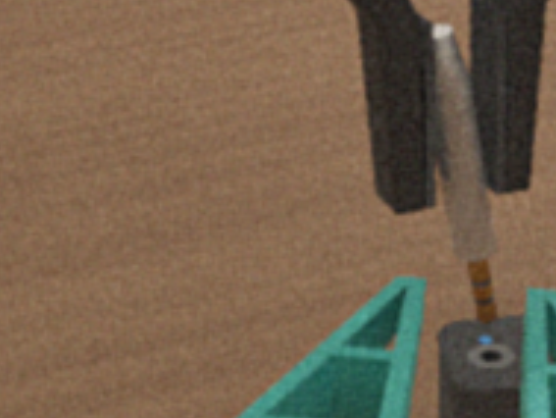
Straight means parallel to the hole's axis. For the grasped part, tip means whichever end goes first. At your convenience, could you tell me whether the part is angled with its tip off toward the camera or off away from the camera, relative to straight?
Away
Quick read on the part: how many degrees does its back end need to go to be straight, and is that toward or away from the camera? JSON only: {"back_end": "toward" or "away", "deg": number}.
{"back_end": "away", "deg": 5}
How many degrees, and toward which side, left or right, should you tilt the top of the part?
9 degrees, right
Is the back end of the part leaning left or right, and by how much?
Left, 9°
